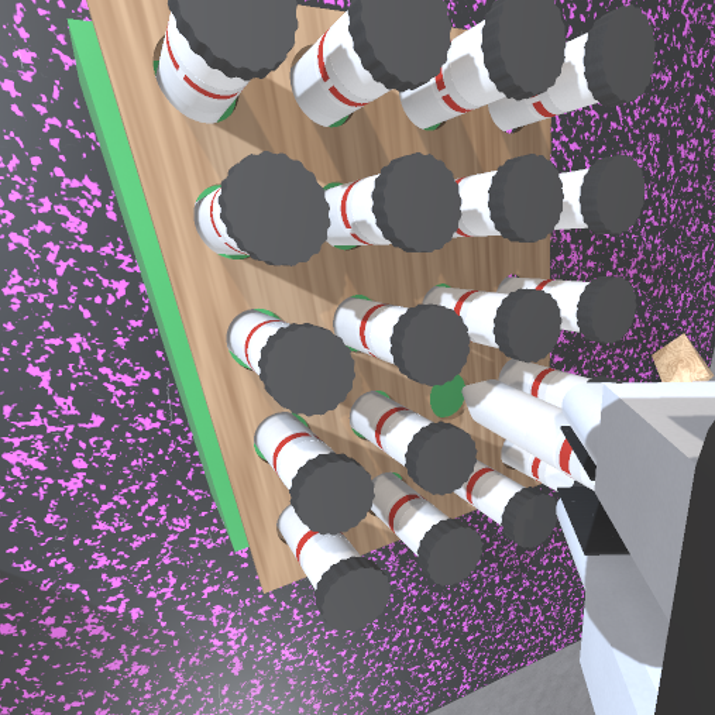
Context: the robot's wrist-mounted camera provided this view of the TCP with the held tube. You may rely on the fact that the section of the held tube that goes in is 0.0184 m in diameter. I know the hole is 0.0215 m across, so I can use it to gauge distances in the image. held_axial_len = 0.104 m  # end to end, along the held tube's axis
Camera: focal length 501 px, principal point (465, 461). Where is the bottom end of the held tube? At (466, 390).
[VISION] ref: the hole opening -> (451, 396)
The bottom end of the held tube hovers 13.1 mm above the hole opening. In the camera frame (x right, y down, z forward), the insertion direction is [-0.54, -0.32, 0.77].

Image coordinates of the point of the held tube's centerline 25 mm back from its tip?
(501, 408)
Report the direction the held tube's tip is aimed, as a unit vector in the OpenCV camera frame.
[-0.53, -0.38, 0.76]
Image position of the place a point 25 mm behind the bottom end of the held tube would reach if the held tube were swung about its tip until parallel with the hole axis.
(502, 404)
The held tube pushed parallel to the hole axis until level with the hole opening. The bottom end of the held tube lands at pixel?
(450, 384)
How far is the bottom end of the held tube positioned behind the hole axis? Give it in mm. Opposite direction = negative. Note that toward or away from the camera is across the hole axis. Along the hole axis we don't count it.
-2.8
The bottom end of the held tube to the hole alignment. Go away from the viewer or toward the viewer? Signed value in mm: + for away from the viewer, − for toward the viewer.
2.8
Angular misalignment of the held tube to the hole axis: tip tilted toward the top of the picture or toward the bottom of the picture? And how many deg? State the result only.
3 deg up
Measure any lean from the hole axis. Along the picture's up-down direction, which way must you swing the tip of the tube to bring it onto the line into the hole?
Downward
